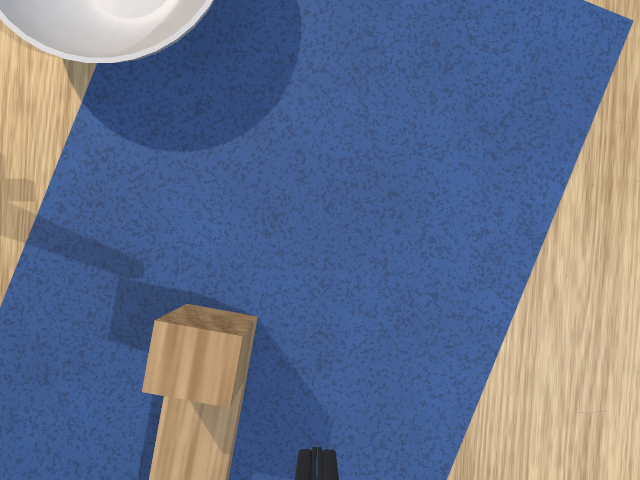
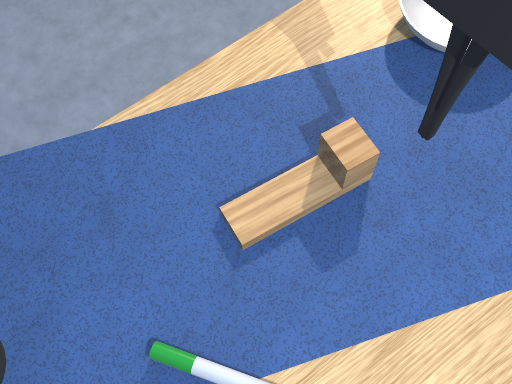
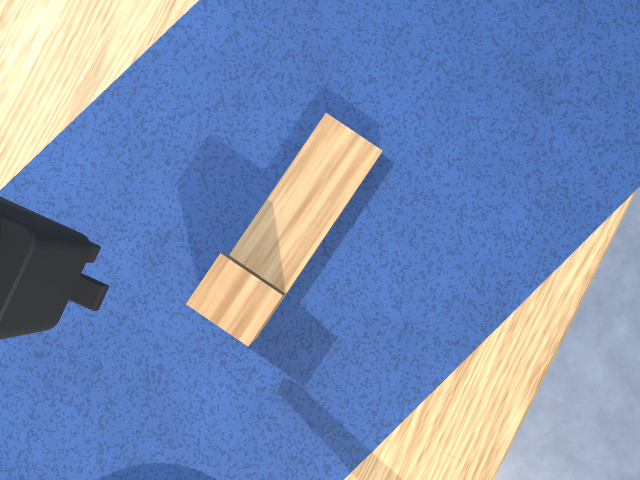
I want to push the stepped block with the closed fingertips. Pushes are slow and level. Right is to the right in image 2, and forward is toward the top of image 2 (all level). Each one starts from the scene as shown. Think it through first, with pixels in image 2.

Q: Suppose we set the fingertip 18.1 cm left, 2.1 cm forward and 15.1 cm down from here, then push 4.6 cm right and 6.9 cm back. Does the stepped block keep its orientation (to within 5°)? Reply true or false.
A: Center of mass: (317, 177)
Path: (206, 193) to (251, 258)
Looking along the push, its line passes 9.8 cm right of the center of mass.
Pushing on the right turns it counterclockwise.
Answer: false

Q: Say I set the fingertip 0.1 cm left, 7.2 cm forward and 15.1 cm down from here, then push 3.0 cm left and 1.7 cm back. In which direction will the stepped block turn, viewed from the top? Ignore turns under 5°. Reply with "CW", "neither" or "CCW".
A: Center of mass: (317, 177)
Path: (380, 147) to (353, 162)
The line of the push goes through the center of mass.
That leaves almost no lever to turn it.
Answer: neither

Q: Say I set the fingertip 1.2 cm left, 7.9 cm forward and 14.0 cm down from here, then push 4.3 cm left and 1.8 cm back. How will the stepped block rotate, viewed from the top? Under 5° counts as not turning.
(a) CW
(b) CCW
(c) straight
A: Center of mass: (317, 177)
Path: (370, 137) to (329, 152)
Looking along the push, its line passes 2.2 cm right of the center of mass.
Pushing on the right turns it counterclockwise.
Answer: b

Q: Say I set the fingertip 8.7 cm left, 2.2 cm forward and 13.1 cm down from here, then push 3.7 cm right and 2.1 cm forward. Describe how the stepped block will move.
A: Center of mass: (317, 177)
Path: (300, 184) to (336, 164)
The line of the push goes through the center of mass.
That leaves almost no lever to turn it.
Answer: It slides along with almost no turn.

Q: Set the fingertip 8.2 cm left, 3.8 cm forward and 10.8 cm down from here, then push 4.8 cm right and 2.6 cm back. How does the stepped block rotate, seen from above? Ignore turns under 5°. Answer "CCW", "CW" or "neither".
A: Center of mass: (317, 177)
Path: (306, 158) to (358, 182)
Looking along the push, its line passes 0.1 cm right of the center of mass.
That leaves almost no lever to turn it.
Answer: neither

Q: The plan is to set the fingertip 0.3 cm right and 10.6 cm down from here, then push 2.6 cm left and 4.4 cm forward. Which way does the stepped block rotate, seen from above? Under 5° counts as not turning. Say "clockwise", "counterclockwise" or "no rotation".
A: Center of mass: (317, 177)
Path: (400, 192) to (368, 150)
Looking along the push, its line passes 4.7 cm right of the center of mass.
Pushing on the right turns it counterclockwise.
Answer: counterclockwise

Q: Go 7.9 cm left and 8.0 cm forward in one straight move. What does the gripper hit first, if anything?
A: Path of the gripper's tip: (425, 134) to (315, 50)
Height above the table: 15.6 cm to 15.6 cm
Nothing is in the way.
Answer: Nothing

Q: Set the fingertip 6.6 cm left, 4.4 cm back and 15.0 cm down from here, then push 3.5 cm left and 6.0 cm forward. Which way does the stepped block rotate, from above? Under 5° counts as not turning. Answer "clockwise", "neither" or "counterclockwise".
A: Center of mass: (317, 177)
Path: (323, 254) to (285, 197)
Looking along the push, its line passes 3.5 cm left of the center of mass.
Pushing on the left turns it clockwise.
Answer: clockwise
